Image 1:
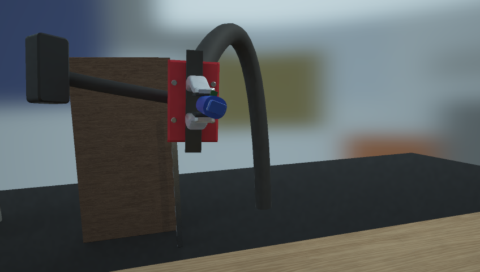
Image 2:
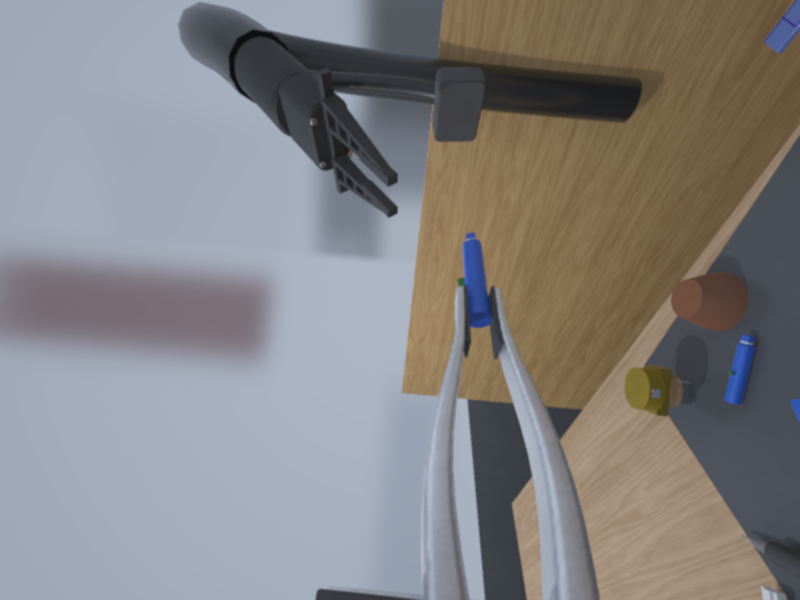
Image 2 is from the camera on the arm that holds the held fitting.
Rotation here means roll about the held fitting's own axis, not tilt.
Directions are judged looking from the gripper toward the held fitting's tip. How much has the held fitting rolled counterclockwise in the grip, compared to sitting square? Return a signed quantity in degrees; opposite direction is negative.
+19
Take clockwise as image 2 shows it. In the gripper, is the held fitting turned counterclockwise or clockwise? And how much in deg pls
19° counterclockwise
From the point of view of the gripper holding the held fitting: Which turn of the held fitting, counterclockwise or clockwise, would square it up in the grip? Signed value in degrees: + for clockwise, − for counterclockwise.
+19
